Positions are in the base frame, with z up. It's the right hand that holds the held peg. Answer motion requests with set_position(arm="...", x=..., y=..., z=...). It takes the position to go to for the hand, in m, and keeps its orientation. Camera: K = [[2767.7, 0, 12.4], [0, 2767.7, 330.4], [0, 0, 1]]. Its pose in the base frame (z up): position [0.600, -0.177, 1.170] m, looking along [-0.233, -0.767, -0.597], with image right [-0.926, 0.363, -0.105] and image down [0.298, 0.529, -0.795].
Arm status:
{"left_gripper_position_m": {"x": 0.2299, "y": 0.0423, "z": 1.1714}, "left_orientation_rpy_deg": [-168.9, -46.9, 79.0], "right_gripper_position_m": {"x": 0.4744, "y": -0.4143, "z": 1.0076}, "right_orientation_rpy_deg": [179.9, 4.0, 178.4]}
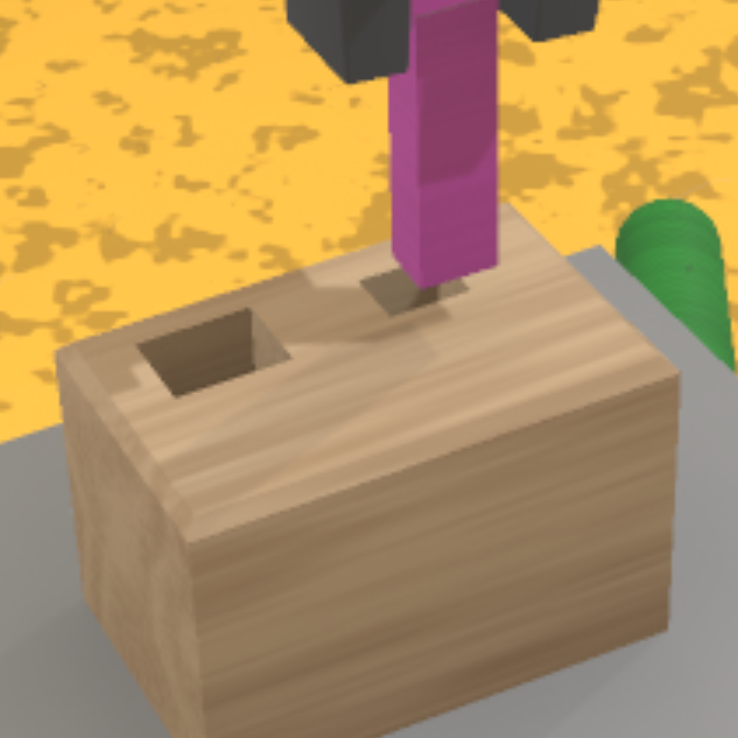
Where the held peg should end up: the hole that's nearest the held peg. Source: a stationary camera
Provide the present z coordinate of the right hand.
1.0076 m
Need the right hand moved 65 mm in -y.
set_position(arm="right", x=0.4744, y=-0.4793, z=1.0076)
